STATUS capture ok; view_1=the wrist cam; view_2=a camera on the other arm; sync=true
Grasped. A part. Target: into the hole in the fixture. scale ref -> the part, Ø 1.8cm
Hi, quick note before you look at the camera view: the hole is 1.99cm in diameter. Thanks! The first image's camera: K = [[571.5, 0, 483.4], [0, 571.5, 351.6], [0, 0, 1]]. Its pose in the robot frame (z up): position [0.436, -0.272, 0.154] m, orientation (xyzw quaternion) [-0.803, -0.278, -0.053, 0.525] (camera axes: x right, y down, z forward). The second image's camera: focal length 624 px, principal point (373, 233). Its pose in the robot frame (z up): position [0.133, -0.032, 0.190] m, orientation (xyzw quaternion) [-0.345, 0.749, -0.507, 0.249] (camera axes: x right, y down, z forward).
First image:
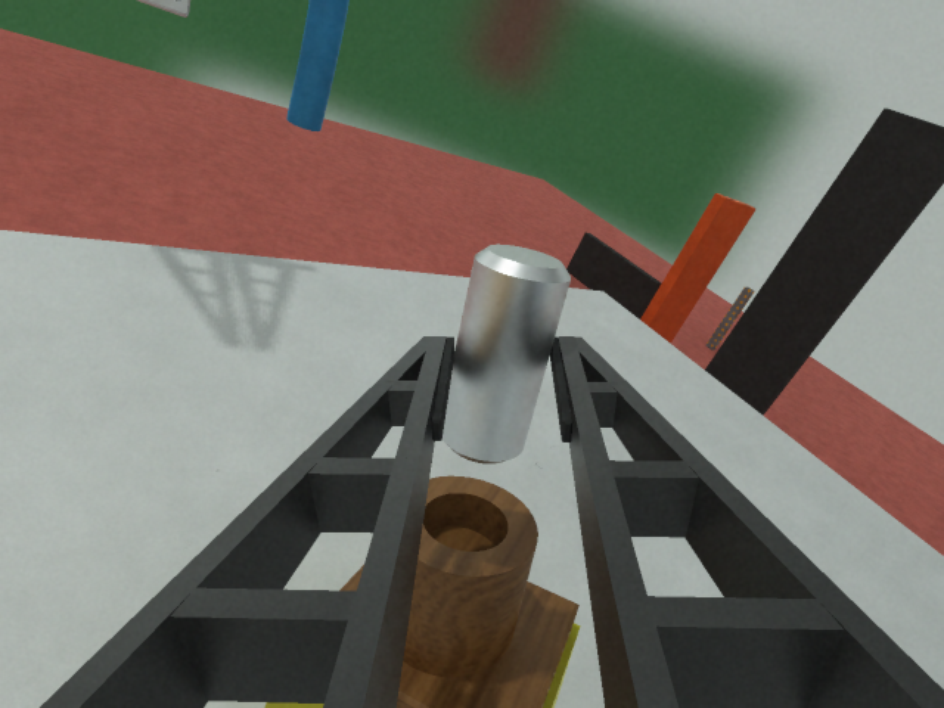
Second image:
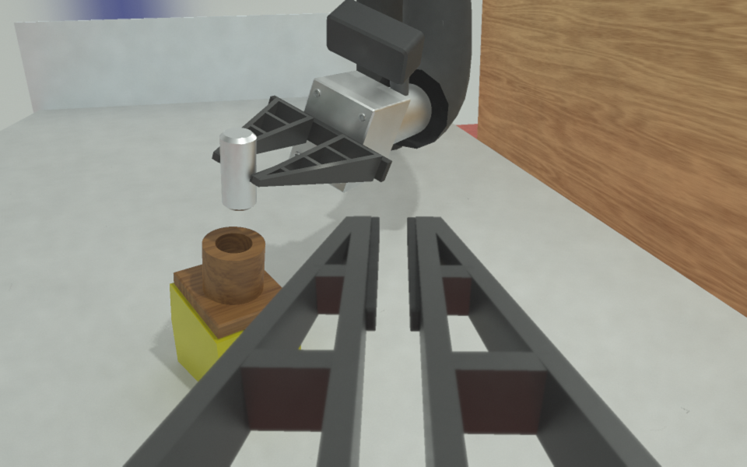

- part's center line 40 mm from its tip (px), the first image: (525, 257)
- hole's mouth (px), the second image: (233, 243)
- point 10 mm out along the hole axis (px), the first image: (472, 484)
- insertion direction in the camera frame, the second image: [-0.13, 0.84, 0.52]
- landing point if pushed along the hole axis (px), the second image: (238, 240)
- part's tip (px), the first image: (479, 444)
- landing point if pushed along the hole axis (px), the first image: (462, 530)
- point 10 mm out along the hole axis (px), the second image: (234, 227)
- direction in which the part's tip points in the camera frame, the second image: [-0.09, 0.85, 0.51]
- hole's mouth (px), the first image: (465, 520)

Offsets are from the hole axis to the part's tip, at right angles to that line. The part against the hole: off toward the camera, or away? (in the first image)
toward the camera

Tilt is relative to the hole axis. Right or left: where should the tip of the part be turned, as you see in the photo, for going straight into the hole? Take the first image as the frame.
right

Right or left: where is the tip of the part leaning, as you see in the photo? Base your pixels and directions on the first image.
left
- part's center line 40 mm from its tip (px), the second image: (237, 133)
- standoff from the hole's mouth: 22.6 mm
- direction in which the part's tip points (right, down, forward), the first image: [-0.21, 0.90, 0.38]
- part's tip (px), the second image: (239, 204)

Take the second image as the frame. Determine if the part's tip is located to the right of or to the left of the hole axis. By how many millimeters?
right, 2.6 mm

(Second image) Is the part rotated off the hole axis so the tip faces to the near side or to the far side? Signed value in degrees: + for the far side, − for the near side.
-1.4
